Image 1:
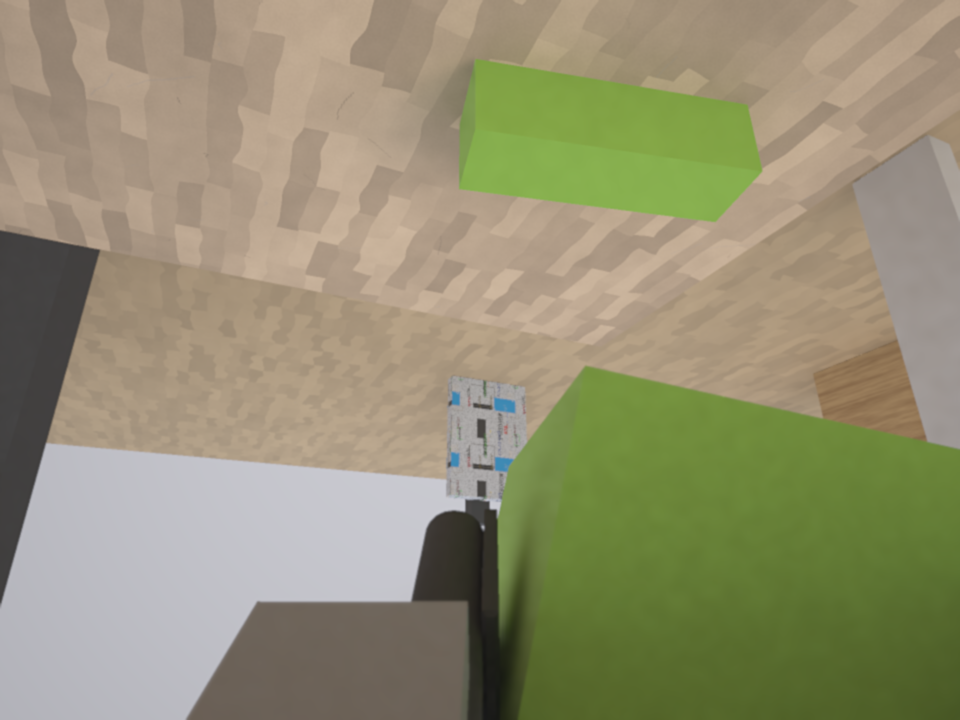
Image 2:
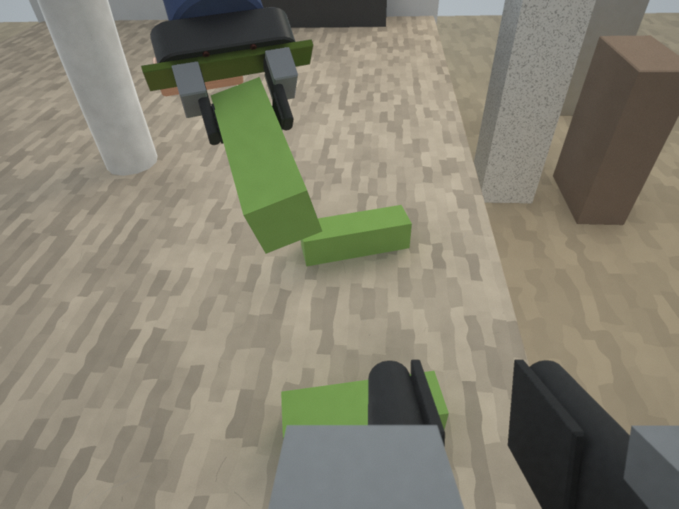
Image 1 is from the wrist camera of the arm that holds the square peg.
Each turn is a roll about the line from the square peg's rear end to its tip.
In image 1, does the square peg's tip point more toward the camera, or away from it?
away
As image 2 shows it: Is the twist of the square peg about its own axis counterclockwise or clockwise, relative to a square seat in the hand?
counterclockwise
